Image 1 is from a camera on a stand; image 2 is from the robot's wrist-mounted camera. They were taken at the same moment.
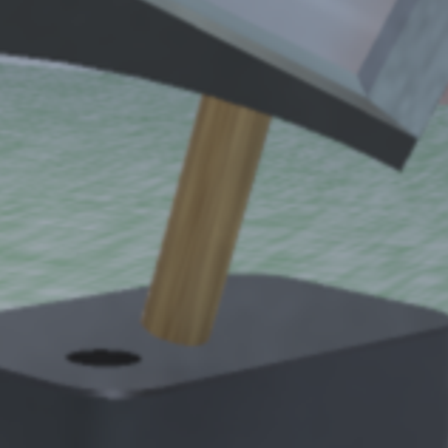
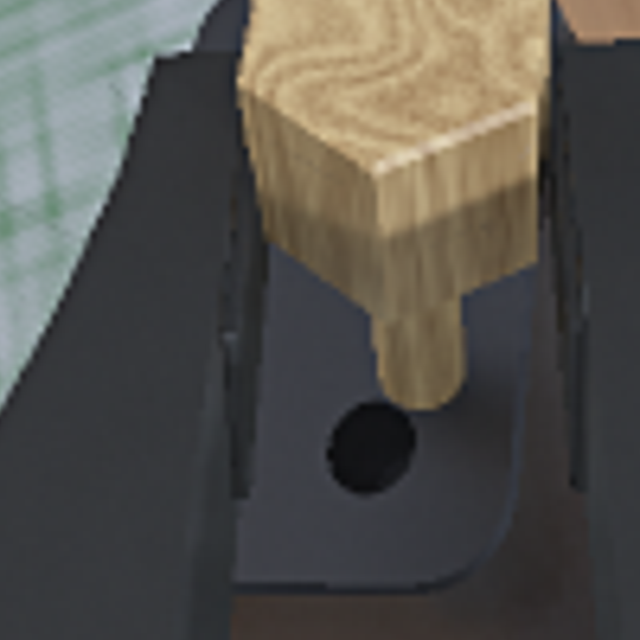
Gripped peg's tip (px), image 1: (175, 329)
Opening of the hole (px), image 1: (103, 358)
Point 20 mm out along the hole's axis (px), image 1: (105, 124)
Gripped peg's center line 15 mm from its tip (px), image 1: (219, 168)
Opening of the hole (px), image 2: (371, 447)
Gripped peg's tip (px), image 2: (420, 367)
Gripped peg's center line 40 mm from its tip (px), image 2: (400, 65)
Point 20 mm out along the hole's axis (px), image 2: (269, 325)
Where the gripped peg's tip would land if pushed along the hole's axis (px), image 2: (432, 382)
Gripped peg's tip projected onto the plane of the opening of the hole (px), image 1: (174, 359)
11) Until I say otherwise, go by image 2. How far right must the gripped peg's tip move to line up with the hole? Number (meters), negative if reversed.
-0.0046
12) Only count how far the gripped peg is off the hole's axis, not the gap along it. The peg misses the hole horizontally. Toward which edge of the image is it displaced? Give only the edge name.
right
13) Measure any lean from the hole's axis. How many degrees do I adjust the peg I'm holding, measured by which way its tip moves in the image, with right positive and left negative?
17°
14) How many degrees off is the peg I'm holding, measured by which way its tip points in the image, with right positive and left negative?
-17°
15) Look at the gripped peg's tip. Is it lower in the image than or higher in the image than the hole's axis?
Higher
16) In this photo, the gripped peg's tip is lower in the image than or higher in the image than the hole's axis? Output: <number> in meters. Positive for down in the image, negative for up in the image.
-0.0039
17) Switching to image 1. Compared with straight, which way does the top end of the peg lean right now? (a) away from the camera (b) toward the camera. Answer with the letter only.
b
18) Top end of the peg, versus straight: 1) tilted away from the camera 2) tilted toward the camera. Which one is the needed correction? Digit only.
1
